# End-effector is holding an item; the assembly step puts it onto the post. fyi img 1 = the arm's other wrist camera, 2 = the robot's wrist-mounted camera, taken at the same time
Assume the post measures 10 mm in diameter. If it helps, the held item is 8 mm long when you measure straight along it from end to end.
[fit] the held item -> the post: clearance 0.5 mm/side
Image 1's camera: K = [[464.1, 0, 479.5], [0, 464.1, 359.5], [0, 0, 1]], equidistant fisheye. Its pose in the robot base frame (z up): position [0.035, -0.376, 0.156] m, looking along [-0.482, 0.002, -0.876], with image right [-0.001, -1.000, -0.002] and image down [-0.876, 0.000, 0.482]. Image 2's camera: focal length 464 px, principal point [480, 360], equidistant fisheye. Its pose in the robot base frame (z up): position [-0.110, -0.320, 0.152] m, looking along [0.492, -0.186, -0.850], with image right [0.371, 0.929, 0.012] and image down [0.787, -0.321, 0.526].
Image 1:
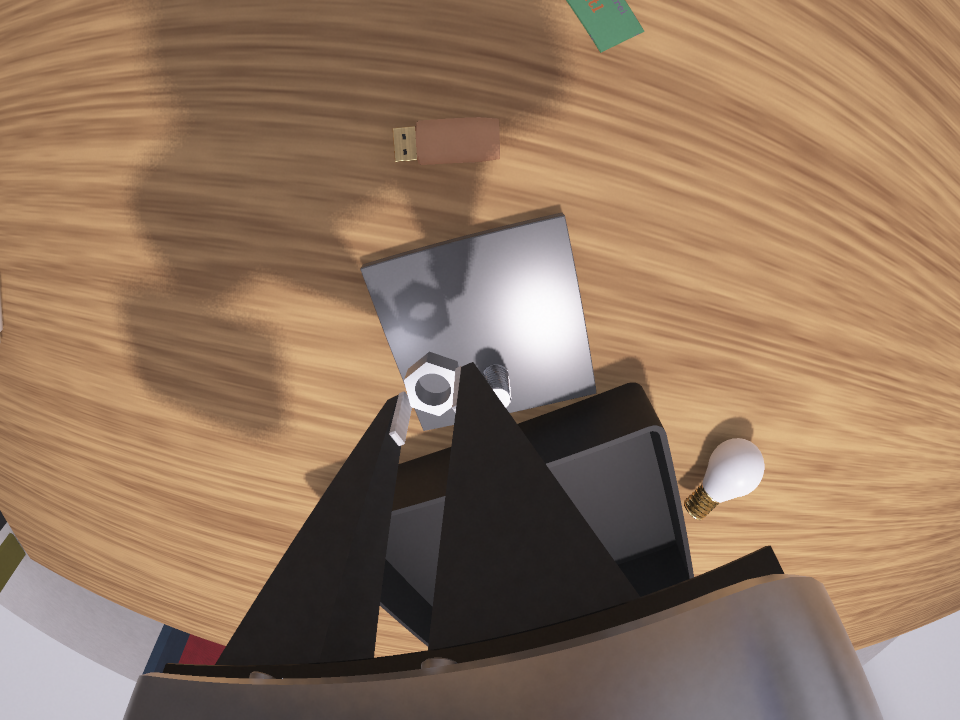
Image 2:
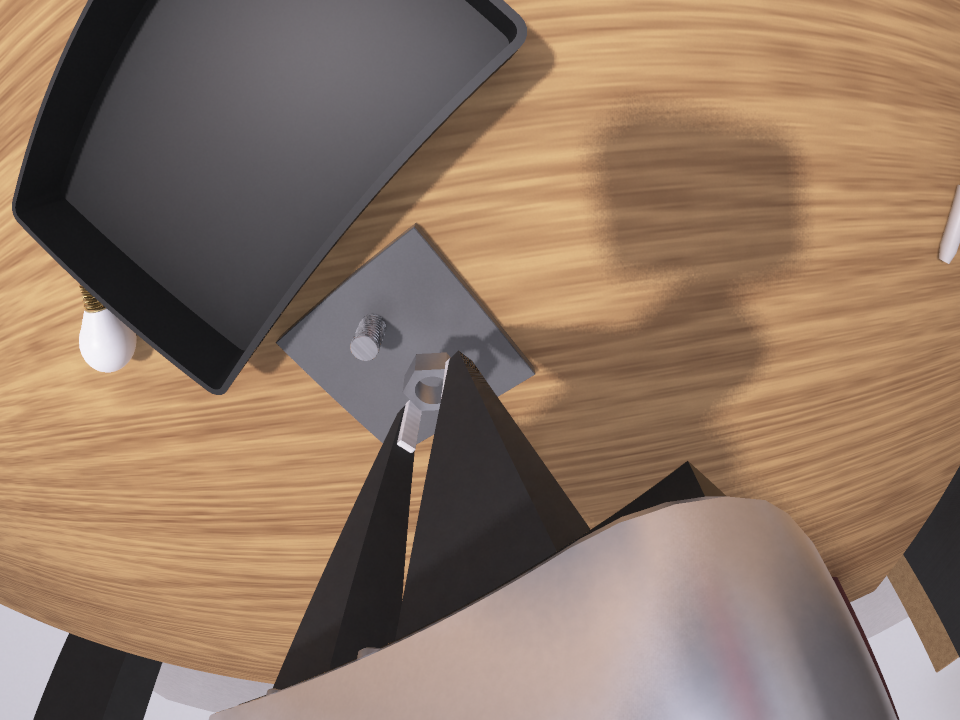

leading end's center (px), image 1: [435, 377]
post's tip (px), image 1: [497, 399]
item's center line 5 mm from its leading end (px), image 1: [434, 384]
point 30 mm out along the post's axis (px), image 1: [499, 456]
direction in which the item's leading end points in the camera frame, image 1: [0.01, -0.40, 0.92]
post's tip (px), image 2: [364, 349]
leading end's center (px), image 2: [433, 373]
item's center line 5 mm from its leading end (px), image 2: [433, 383]
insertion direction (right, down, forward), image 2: [-0.01, -0.53, 0.85]
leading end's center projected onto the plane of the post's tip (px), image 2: [435, 361]
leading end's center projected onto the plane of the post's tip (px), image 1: [437, 366]
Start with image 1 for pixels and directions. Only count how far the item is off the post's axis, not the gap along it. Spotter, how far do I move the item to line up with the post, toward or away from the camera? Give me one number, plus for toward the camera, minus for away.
-12.1 mm
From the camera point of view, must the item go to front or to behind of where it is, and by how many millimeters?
To behind, 12.1 mm
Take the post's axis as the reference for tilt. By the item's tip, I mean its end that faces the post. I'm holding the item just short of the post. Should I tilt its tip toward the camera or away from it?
Toward the camera.
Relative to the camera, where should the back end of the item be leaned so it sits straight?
Away from the camera
